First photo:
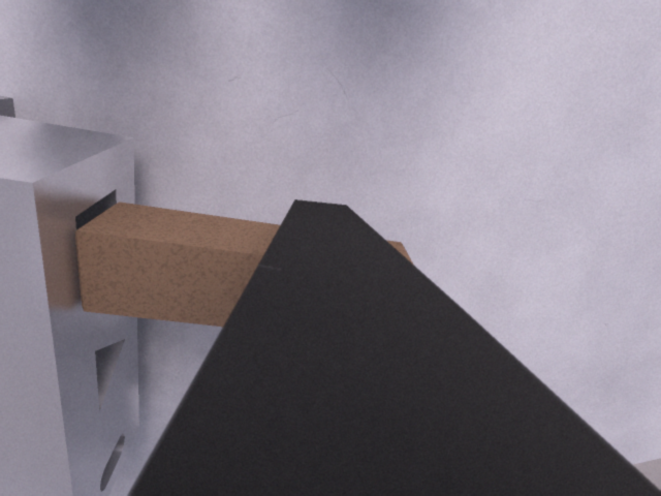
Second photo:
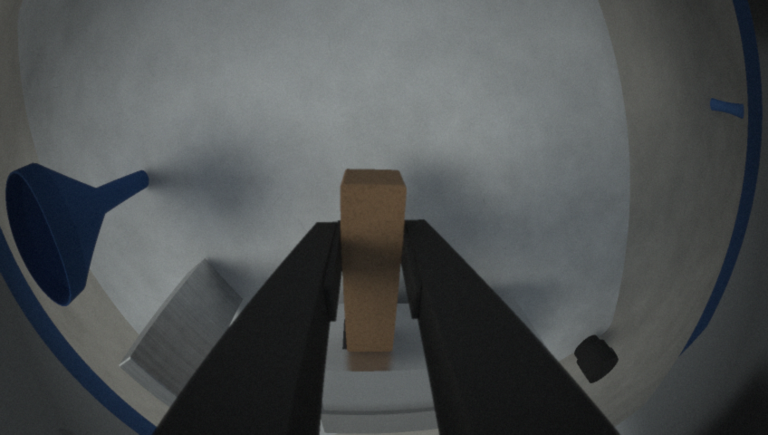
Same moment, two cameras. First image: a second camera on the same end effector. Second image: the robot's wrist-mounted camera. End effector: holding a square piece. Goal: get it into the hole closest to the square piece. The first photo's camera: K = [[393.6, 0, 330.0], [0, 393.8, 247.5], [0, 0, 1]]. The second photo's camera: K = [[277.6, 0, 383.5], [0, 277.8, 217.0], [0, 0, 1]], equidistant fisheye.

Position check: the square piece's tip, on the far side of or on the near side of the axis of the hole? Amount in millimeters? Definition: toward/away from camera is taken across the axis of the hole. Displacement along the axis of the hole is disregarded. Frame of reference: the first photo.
near side, 1 mm

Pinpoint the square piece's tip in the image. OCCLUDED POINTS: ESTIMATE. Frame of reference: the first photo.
(99, 253)

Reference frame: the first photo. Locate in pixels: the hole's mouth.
(100, 240)

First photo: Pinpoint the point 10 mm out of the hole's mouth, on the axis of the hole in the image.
(145, 246)

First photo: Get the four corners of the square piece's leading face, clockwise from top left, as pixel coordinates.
(75, 232), (114, 205), (117, 269), (81, 306)

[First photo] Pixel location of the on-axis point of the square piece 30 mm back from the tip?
(233, 270)

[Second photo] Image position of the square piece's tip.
(369, 336)

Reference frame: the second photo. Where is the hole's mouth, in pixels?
(364, 333)

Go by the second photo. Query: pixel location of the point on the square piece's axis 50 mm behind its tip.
(371, 236)

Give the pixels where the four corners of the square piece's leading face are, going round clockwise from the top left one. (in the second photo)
(350, 322), (387, 322), (390, 351), (349, 351)

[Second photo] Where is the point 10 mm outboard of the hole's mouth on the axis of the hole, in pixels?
(364, 318)

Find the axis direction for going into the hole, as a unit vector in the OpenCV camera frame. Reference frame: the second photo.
[-0.05, 0.92, 0.39]

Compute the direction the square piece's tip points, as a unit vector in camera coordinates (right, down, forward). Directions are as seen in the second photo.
[-0.04, 0.91, 0.41]

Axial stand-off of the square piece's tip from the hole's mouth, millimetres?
1 mm

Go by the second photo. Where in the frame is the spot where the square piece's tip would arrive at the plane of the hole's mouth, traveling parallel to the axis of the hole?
(369, 337)

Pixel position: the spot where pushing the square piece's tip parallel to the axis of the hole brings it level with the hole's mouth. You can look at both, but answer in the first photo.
(96, 252)

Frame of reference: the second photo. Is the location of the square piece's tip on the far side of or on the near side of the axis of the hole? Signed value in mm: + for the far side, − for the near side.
-2
